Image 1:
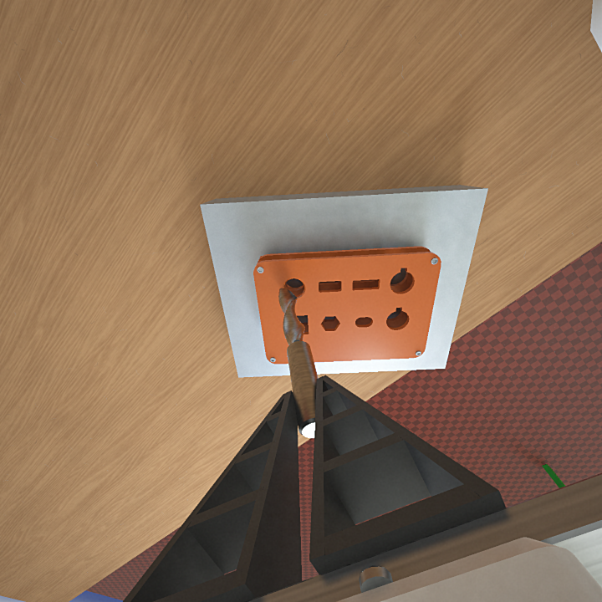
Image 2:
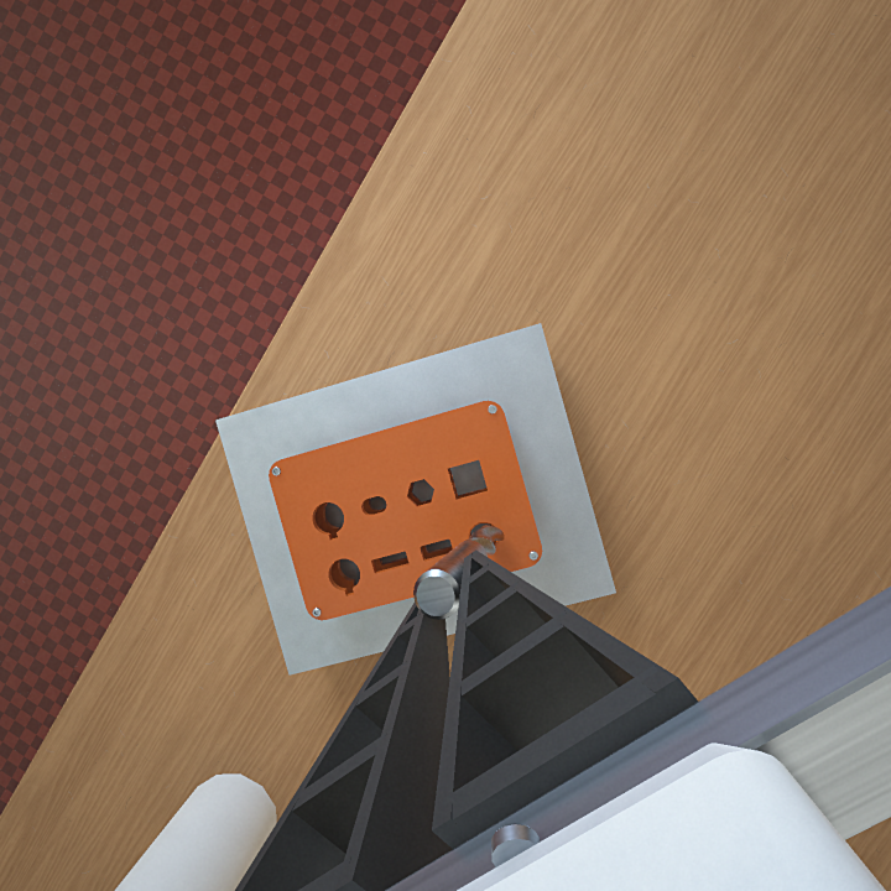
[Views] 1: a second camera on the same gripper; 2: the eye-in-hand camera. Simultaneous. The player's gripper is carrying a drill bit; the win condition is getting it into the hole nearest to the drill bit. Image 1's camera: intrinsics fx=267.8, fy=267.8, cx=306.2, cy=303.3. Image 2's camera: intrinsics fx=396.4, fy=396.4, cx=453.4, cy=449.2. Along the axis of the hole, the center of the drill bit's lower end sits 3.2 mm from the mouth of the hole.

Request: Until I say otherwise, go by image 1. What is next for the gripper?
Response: Swing the drill bit's back end 10° left and 5° towards the camera, pivoting on its leading end. Move the drill bit 4.8 mm right and 2.8 mm towards the camera. Then slide it straight in.

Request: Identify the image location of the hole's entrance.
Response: [294, 288]

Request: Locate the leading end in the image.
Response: [286, 293]

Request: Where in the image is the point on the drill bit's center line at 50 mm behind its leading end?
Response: [296, 339]

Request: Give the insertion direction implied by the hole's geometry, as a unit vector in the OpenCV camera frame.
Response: [-0.01, -0.46, 0.89]

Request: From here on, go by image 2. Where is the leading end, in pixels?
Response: [492, 532]

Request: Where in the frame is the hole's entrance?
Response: [483, 537]

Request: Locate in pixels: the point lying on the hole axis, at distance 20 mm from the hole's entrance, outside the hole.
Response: [484, 548]

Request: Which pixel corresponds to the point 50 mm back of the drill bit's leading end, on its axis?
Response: [474, 553]

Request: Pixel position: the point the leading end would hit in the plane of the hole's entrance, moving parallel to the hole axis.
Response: [492, 531]

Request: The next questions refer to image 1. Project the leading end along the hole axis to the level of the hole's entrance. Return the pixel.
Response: [287, 291]

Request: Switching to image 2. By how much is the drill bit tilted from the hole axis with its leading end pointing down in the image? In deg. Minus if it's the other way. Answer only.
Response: 4

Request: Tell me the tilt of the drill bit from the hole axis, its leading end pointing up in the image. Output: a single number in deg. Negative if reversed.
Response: -4

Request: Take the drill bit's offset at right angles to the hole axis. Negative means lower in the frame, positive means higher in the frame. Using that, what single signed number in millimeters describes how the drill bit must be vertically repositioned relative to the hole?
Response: -3.3 mm

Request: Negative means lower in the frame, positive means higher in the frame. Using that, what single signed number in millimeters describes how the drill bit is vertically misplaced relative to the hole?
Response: +3.3 mm
